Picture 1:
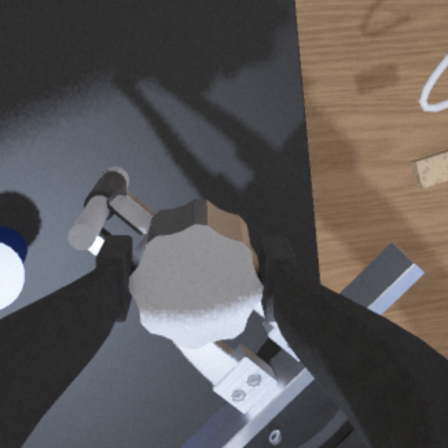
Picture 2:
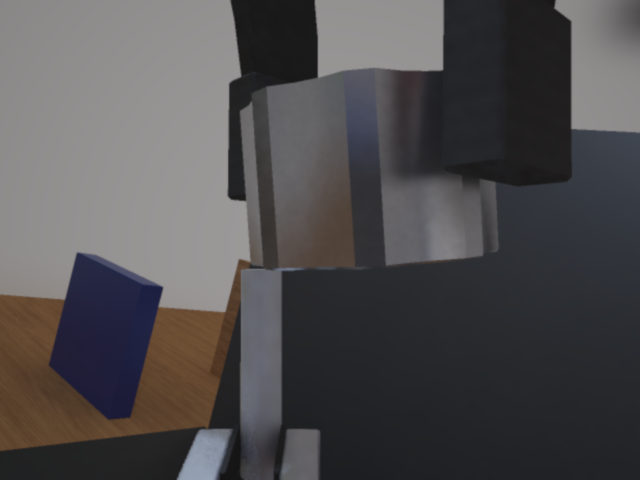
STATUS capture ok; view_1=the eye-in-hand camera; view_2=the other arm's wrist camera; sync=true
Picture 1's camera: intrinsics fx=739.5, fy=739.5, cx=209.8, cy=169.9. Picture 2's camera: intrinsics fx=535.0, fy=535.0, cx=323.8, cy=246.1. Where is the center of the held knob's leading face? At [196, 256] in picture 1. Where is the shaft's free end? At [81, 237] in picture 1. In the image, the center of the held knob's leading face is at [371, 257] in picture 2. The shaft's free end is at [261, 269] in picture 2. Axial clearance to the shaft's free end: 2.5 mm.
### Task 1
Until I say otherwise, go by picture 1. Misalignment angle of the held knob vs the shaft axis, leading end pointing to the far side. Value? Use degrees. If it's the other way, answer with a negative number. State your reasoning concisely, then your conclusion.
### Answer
If it were straight, the held knob would be seen about 17° from end-on
It's seen about 22° from end-on
Its rear end leans 22 - 17 = 5° to the far side, so its leading end points to the near side
Final answer: -5
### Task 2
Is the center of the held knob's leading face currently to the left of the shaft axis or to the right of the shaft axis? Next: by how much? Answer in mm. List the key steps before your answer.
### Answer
Leading end at [196, 256], shaft at [81, 237]
Gap along the axis ≈ 2.5 mm
Pushed straight on, it lands at [196, 254]
Its miss has a component of 114.9 px right
Scale that way ≈ 3.55 px/mm
Offset = 114.9 / 3.55 = 32.4 mm
Final answer: right, 32.4 mm
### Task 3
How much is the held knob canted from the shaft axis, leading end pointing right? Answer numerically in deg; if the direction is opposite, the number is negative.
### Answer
-1
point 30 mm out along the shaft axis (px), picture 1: [62, 269]
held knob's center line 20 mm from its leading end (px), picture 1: [195, 286]
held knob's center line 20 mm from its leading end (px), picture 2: [363, 113]
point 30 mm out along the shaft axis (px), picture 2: [261, 112]
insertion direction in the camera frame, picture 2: [0.00, 1.00, -0.01]
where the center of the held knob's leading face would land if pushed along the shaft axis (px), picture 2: [372, 275]
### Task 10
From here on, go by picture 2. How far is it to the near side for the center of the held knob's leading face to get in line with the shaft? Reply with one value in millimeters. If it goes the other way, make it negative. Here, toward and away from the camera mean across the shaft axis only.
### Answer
-27.3
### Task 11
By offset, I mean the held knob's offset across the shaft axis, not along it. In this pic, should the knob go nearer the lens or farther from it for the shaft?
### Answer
Farther
